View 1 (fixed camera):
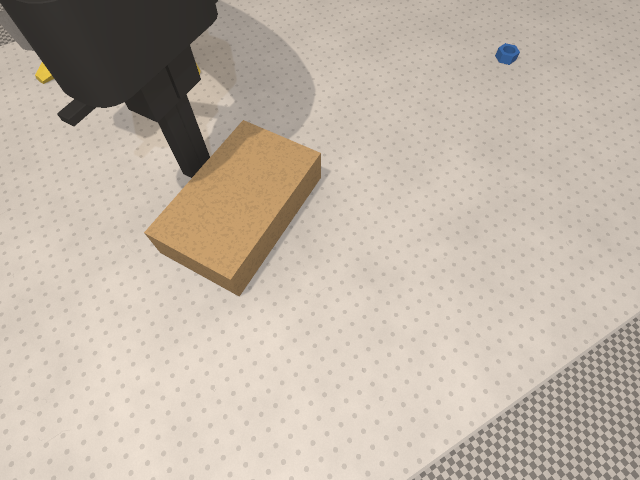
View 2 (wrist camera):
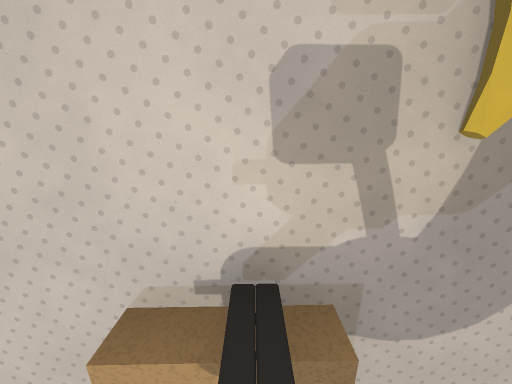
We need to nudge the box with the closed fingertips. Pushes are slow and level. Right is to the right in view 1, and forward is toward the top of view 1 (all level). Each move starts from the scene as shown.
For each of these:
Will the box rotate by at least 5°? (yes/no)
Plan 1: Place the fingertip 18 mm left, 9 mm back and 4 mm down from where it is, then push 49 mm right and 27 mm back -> no
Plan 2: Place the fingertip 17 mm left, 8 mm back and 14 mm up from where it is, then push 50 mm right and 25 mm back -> no
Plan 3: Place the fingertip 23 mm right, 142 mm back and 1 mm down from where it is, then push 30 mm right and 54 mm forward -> yes
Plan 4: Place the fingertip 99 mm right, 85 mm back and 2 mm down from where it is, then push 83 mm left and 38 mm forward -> yes
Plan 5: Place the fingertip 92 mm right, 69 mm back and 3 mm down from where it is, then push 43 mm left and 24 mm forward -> no
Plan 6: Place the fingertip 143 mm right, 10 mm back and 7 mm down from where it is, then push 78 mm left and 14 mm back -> yes
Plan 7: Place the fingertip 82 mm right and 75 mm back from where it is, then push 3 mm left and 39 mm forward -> yes
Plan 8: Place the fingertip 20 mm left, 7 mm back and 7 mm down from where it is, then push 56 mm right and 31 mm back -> no
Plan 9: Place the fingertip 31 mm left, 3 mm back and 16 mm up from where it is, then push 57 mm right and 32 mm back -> no
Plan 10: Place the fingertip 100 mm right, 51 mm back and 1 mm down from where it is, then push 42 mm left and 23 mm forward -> yes
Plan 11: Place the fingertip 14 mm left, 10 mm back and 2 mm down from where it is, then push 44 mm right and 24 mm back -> no
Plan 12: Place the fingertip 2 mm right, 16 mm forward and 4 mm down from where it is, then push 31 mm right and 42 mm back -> no
